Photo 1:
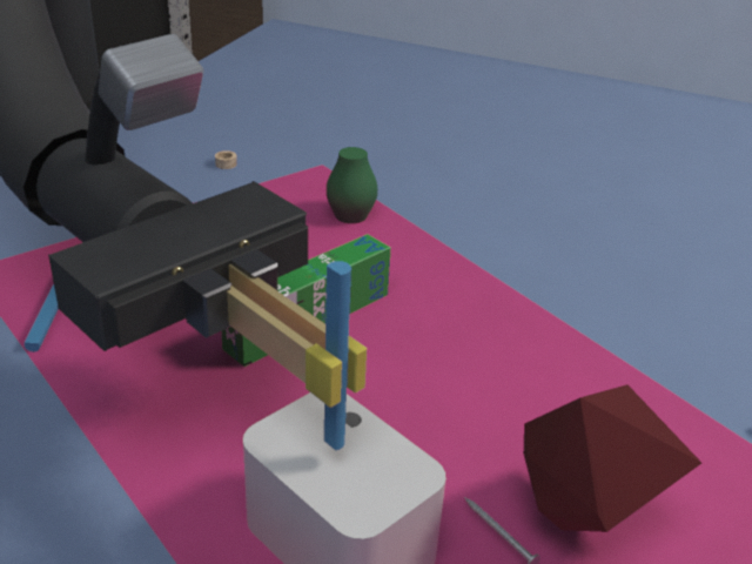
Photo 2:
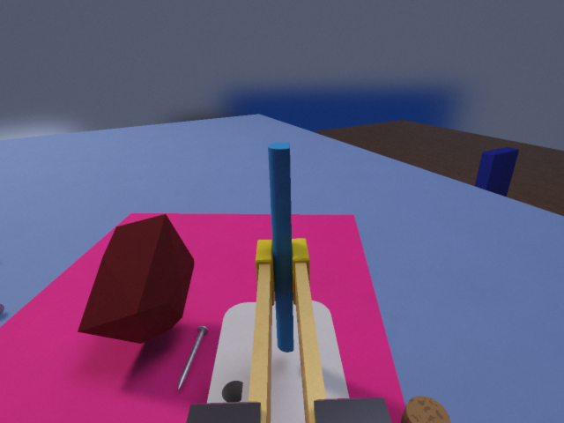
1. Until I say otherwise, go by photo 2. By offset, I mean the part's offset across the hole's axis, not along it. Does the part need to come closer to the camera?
Yes.

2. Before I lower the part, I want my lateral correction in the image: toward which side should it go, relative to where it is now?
The left.
